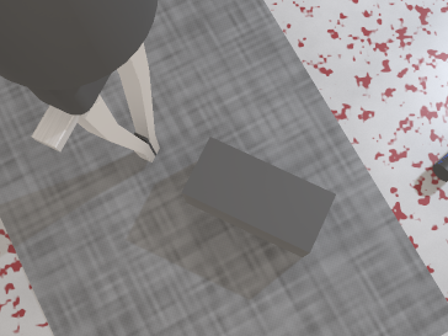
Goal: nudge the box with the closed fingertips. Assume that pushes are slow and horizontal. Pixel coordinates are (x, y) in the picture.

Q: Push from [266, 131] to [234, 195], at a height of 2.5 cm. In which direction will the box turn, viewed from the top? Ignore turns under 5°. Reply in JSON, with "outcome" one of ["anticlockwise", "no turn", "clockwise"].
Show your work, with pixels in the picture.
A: In the picture, it goes mostly down.
The center of mass is at [257, 198].
The push's line passes left of the center of mass.
Pushing down, left of the center of mass, turns it counterclockwise.
Answer: {"outcome": "anticlockwise"}
